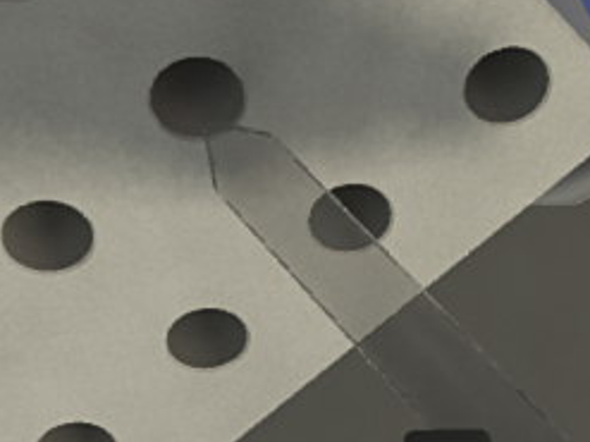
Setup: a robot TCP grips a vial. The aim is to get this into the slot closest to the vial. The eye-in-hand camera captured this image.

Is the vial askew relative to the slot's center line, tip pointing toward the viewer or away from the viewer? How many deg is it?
Toward, 3°

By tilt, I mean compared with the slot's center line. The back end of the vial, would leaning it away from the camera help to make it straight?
No

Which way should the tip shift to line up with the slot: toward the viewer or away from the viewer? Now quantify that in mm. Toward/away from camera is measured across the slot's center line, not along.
Toward, 3.5 mm

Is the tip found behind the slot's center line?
Yes

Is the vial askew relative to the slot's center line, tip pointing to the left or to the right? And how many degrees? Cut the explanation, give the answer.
Left, 21°

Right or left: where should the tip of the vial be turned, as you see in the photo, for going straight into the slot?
right
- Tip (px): (212, 128)
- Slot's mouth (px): (197, 99)
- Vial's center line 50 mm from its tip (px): (413, 343)
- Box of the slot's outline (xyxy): [150, 59, 244, 139]
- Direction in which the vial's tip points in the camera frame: [-0.59, -0.65, 0.47]
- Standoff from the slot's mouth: 2.1 mm
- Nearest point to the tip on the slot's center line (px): (199, 108)
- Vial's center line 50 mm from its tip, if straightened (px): (268, 377)
